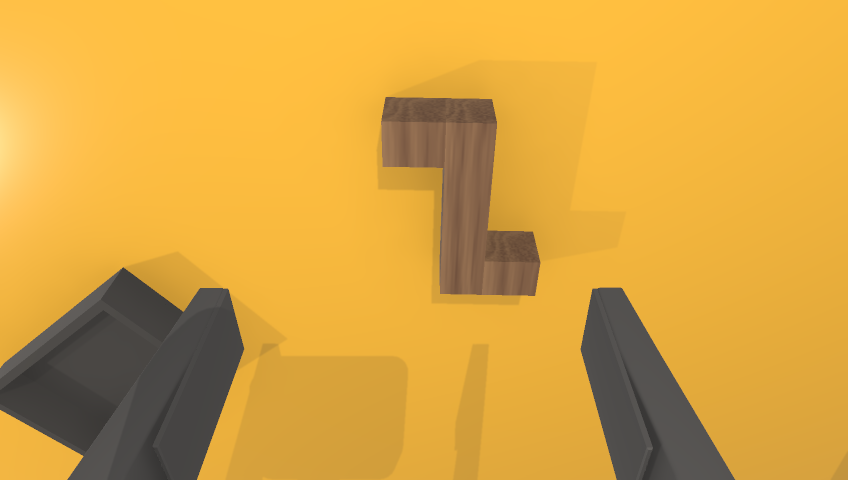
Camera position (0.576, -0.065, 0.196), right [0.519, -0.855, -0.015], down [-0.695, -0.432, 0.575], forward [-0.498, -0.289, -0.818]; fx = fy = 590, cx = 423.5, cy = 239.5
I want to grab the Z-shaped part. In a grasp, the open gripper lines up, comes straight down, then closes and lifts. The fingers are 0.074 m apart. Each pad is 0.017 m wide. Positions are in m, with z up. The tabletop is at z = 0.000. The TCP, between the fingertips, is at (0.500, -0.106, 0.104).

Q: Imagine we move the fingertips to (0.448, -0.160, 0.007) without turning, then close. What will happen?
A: A finger catches its edge, and pushes it aside.

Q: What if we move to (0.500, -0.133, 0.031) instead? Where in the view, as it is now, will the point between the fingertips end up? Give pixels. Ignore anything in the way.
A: (490, 199)

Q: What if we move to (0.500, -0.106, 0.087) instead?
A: (412, 271)

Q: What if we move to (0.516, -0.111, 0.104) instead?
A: (472, 280)

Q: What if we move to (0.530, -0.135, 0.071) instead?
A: (580, 197)

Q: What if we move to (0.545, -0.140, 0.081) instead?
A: (648, 180)

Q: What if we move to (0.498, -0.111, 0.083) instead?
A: (426, 274)

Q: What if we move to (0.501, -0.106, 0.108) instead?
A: (412, 329)
